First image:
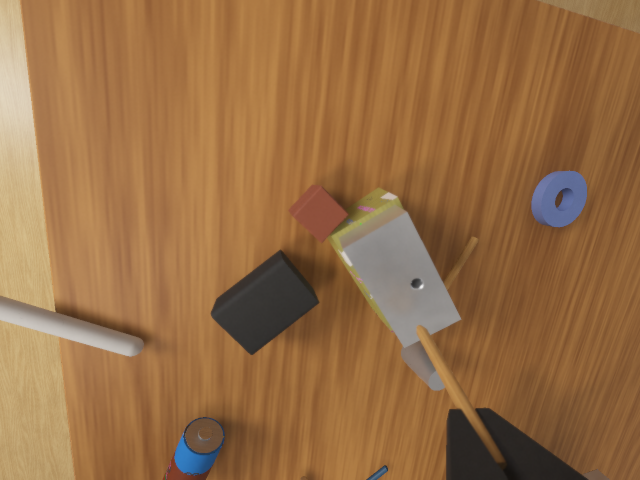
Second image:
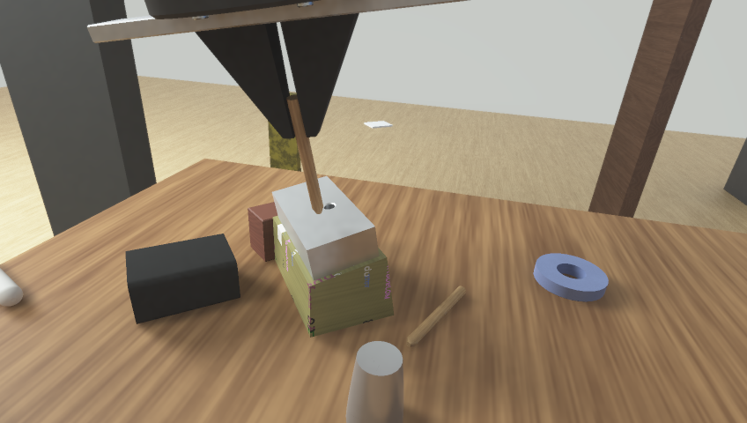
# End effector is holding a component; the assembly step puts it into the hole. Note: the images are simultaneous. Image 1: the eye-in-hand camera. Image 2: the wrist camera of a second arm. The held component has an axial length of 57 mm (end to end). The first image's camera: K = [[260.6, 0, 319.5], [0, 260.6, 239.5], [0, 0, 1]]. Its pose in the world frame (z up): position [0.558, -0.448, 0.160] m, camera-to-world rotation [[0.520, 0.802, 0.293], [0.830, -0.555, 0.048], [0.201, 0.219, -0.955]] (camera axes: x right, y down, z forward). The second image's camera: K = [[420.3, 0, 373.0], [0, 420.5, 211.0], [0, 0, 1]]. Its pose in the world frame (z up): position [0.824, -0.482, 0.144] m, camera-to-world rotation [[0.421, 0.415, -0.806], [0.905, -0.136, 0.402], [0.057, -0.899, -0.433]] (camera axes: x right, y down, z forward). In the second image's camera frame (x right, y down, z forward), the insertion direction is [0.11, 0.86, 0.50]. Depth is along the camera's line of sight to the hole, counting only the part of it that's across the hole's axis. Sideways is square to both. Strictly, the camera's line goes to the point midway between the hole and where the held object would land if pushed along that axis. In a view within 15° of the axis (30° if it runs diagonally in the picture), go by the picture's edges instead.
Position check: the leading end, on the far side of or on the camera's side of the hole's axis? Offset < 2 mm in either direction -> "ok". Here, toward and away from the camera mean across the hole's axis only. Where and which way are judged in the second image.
Camera's side

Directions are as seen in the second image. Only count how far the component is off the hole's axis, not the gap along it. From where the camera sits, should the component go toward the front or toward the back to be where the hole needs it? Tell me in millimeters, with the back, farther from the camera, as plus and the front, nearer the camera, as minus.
+19 mm

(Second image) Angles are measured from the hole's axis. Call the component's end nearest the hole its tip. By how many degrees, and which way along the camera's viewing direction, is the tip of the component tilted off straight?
7.5° away from the camera

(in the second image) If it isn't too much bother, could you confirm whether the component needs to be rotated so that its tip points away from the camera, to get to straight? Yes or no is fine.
No

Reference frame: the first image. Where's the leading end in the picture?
(419, 326)

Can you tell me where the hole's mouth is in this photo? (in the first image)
(417, 284)

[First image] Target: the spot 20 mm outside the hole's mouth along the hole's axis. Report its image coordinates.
(435, 306)

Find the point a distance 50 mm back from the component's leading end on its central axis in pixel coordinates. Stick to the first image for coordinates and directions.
(484, 442)

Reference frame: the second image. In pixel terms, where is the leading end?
(318, 212)

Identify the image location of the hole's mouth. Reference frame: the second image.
(329, 206)

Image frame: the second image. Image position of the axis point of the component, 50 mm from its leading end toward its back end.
(296, 113)

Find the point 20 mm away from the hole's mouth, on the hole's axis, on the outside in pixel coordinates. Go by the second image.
(322, 170)

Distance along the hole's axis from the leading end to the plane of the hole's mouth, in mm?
8 mm

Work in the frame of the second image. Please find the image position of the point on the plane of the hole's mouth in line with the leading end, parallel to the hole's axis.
(321, 226)

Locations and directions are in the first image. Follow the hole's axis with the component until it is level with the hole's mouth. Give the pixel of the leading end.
(413, 317)

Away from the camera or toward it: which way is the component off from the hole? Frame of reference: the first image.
away
